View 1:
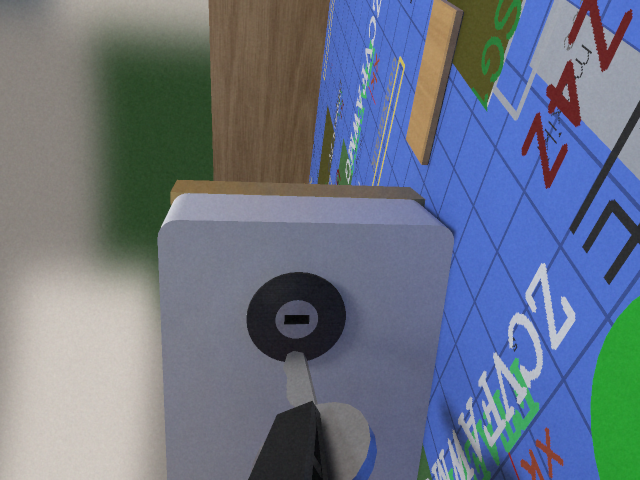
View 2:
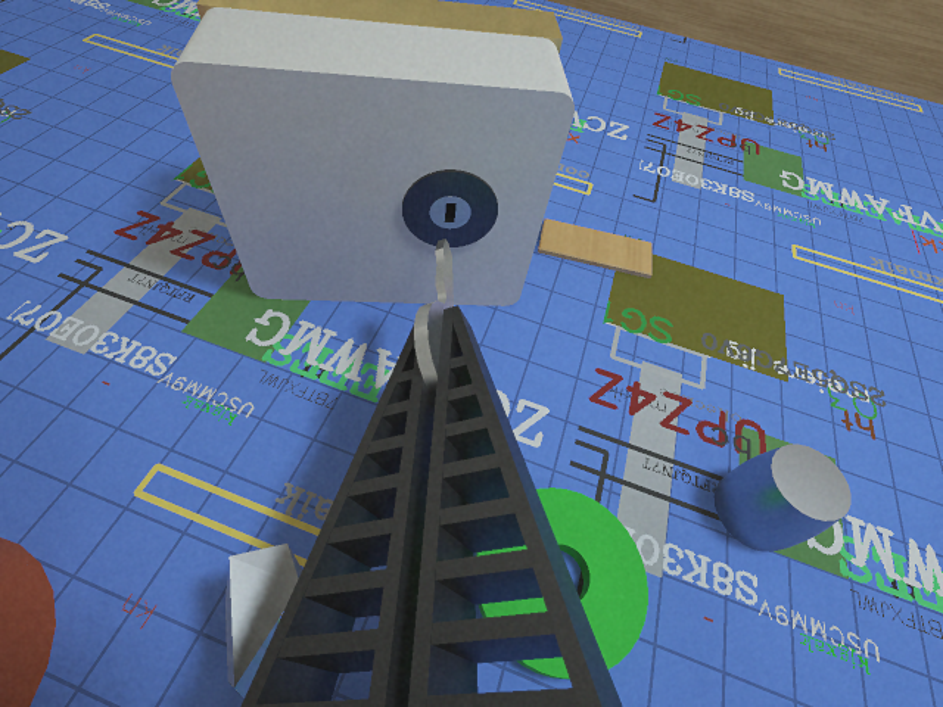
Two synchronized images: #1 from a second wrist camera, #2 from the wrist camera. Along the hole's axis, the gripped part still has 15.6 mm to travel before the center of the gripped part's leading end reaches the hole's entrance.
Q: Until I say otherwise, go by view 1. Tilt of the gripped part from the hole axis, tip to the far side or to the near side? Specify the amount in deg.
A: 0 degrees
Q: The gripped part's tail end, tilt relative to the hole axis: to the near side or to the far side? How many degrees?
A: 0 degrees
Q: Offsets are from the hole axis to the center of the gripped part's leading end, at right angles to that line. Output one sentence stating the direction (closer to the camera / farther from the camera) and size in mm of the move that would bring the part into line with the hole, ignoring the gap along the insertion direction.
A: Move it 2 mm closer to the camera.
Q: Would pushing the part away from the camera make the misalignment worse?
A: Yes
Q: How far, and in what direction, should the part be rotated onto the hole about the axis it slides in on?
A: 29 degrees clockwise
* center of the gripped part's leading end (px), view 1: (292, 355)
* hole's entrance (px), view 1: (296, 319)
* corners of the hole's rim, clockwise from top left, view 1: (284, 314), (309, 314), (309, 324), (284, 324)
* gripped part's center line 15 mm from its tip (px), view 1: (299, 388)
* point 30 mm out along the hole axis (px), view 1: (308, 377)
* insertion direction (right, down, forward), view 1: [-0.13, -0.33, 0.93]
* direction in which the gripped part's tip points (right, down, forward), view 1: [-0.15, -0.33, 0.93]
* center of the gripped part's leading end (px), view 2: (443, 242)
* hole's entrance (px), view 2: (450, 212)
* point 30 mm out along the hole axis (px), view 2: (453, 286)
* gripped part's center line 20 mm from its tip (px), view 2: (444, 296)
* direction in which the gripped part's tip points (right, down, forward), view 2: [-0.04, -0.83, 0.56]
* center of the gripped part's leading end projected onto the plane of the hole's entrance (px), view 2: (442, 206)
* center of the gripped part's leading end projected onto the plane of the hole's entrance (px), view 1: (288, 327)
